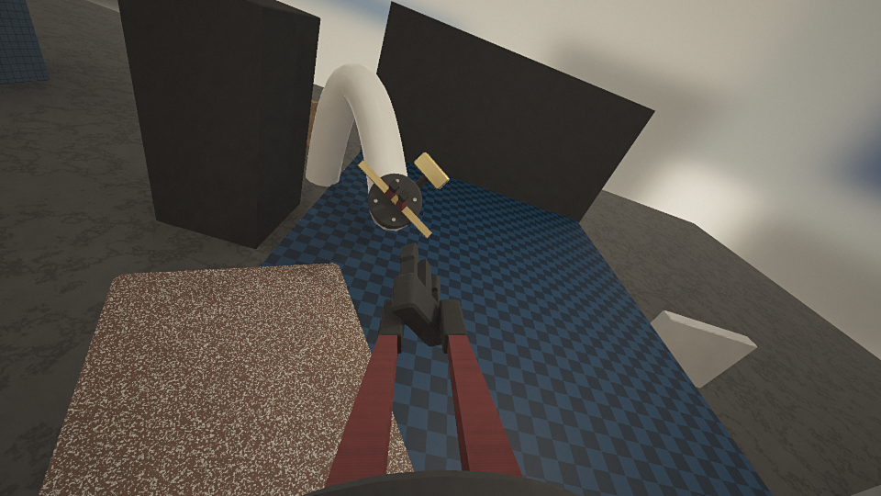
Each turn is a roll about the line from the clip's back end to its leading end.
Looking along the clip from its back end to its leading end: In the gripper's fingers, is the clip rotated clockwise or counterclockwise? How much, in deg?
25° counterclockwise
